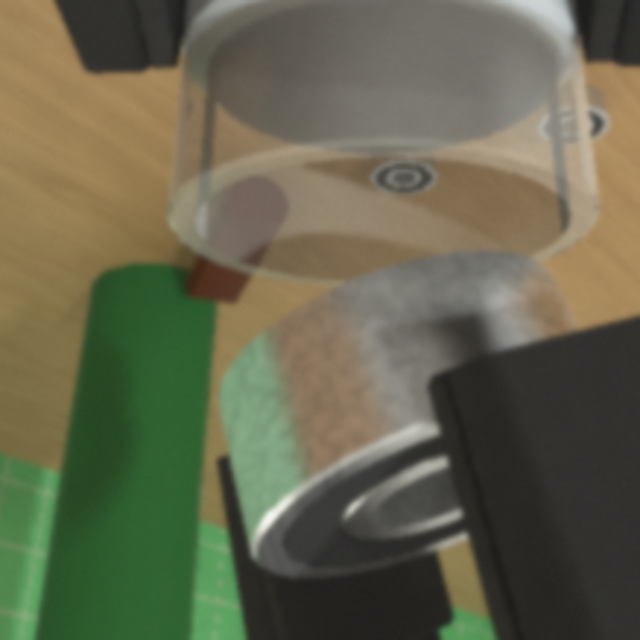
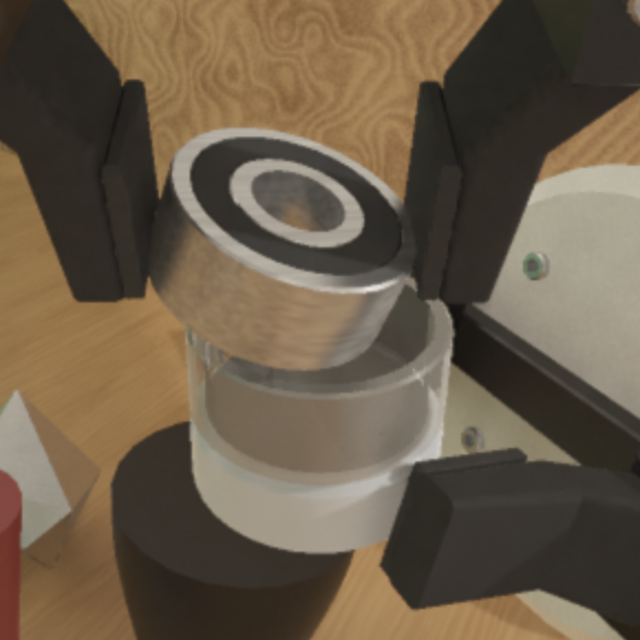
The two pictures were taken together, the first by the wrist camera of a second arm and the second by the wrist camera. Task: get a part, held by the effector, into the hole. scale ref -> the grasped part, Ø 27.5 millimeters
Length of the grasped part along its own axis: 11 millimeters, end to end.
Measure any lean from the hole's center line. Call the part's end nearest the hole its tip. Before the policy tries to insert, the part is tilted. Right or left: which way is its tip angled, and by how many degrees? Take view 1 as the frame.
Left, 17 degrees
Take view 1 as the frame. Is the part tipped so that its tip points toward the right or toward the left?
Its tip points toward the left.
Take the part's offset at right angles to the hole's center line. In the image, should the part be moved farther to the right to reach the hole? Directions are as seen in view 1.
No
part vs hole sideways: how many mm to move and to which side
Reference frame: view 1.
1 mm, left
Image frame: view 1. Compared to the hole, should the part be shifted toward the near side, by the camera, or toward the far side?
Toward the near side, 7 mm.
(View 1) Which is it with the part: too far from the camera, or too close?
Too far from the camera, 7 mm.
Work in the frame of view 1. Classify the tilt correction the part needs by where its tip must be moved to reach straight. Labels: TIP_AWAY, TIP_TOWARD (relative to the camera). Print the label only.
TIP_TOWARD
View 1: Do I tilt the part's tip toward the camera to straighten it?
Yes.
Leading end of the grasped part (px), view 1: (394, 352)
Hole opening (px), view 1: (383, 228)
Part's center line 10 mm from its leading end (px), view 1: (438, 480)
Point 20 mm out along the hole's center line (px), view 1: (387, 524)
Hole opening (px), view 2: (318, 314)
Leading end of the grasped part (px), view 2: (266, 277)
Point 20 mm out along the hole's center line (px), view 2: (322, 158)
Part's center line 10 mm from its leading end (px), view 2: (295, 206)
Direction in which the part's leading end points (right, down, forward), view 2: [-0.31, 0.76, 0.56]
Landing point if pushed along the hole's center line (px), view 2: (267, 333)
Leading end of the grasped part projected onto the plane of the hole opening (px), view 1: (392, 258)
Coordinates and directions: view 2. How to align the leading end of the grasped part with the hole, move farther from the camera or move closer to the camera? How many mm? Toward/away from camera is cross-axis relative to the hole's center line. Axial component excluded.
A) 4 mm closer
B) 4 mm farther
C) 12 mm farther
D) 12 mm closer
B
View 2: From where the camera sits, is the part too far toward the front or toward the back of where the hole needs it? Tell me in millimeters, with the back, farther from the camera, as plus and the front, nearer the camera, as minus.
-4 mm
